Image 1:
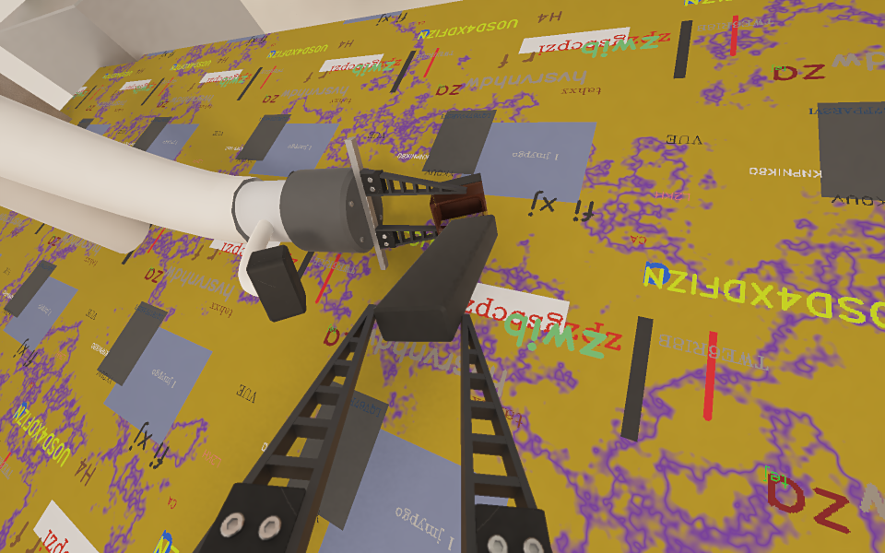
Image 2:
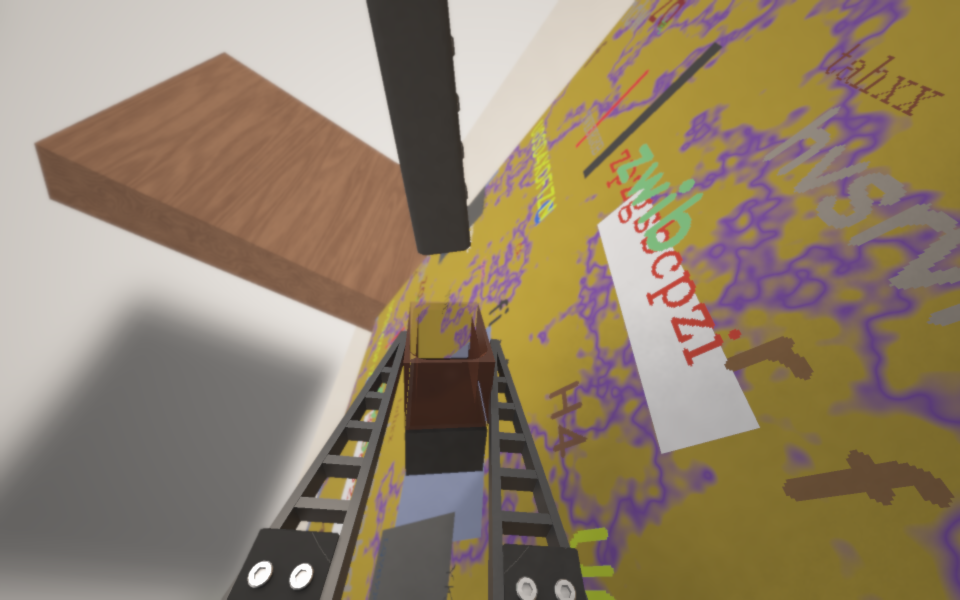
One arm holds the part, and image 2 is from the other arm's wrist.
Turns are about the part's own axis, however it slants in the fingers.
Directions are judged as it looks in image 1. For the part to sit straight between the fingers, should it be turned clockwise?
Yes

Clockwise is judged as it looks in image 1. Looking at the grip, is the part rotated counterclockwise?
Yes
